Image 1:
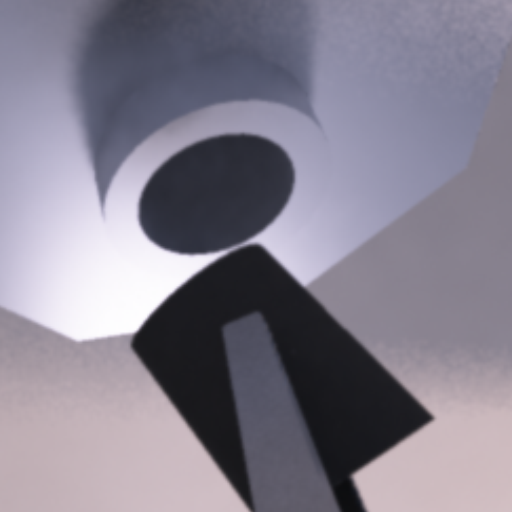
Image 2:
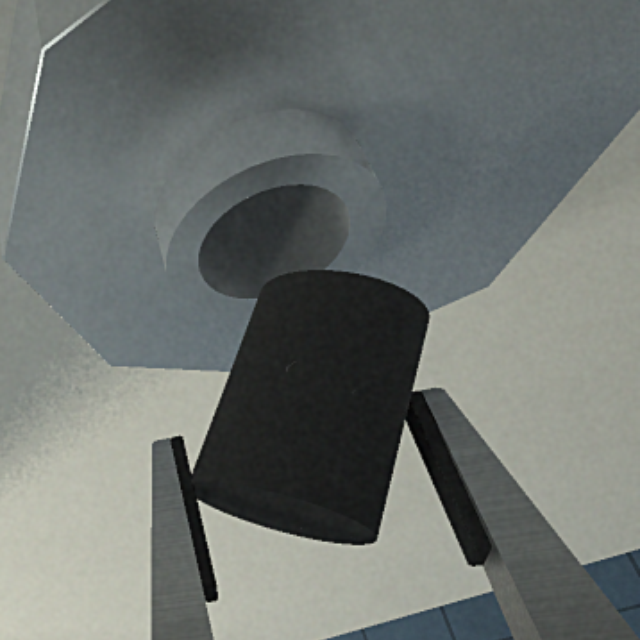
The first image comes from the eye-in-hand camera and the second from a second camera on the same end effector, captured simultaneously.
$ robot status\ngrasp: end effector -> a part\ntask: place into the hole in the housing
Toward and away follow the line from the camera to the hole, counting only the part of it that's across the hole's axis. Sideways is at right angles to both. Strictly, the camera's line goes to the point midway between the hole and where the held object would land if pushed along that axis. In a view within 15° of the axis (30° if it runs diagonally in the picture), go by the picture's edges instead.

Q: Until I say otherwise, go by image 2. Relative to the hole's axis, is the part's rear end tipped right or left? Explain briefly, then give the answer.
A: Leading end at (340, 308)
30 mm back along its center line: (287, 481)
If it were straight, that would be at (403, 459)
The difference has a component of 118.2 px left
At about 7.46 px/mm, that's 118.2 / 7.46 = 15.8 mm
Its rear end leans asin(15.8 / 30) = 32° that way, so its leading end points right
Answer: Left

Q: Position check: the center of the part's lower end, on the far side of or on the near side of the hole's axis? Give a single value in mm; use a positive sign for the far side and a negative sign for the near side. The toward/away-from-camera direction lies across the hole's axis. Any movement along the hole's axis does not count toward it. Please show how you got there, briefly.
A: Image 2: leading end at (340, 308), hole at (272, 245)
Image 1: leading end at (196, 300), hole at (214, 198)
Let g be the gap along the axis, d the offset away from image 2's camera, and s the offset to the right in image 2
s ≈ 6.3 mm
In image 2 it looks 13.6 mm out along the axis: 0.71 g + 0.71 d - 0.02 s = 13.6
In image 1 it looks 14.0 mm out along the axis: 0.68 g - 0.29 d - 0.67 s = 14.0
Solving: g = 24.6 mm, d = -5.2 mm
Answer: -5.2

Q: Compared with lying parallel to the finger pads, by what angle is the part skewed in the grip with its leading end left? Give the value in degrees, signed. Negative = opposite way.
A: -28

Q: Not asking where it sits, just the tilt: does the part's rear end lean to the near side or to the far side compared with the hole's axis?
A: Far side
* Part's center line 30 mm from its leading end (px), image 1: (322, 448)
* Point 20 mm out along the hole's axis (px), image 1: (240, 278)
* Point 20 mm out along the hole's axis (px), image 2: (300, 322)
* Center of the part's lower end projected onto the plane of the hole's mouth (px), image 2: (300, 211)
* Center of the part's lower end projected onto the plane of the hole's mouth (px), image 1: (168, 200)
